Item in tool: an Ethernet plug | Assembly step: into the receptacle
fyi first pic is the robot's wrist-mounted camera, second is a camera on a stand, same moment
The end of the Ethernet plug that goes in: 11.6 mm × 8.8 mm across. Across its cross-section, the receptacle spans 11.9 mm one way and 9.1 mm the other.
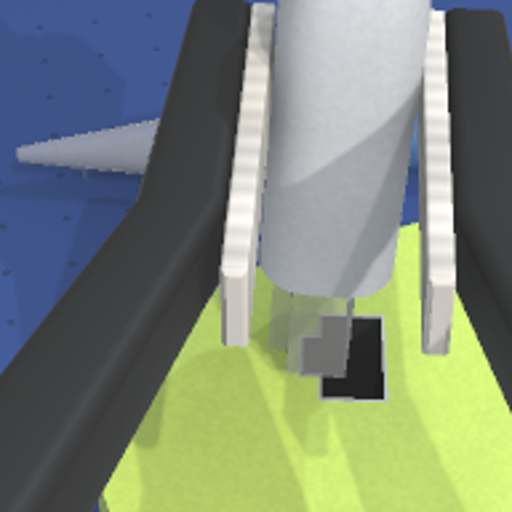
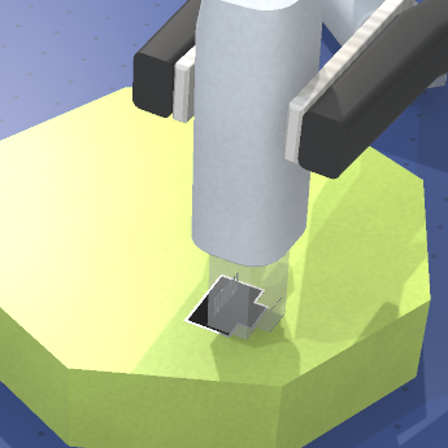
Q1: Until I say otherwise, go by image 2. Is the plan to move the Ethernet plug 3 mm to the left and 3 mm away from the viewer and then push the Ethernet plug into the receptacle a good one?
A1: Not yet. Twist the Ethernet plug 2° anticlockwise, as seen from its top. Then make that move, and push it straight in.
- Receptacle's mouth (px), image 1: (352, 356)
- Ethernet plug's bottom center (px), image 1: (317, 336)
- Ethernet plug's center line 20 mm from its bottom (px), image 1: (331, 211)
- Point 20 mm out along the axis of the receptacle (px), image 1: (361, 229)
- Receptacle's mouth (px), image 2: (225, 305)
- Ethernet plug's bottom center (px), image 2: (245, 312)
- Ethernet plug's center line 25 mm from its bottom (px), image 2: (251, 175)
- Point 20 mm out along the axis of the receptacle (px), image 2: (232, 201)
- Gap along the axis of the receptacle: 2 mm
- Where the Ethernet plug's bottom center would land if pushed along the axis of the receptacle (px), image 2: (244, 320)
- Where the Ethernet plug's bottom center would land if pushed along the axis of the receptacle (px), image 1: (316, 345)
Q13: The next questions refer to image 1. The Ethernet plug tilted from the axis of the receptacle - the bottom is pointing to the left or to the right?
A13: Left
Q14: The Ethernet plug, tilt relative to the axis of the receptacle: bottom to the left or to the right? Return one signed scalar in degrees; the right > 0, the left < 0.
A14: -2
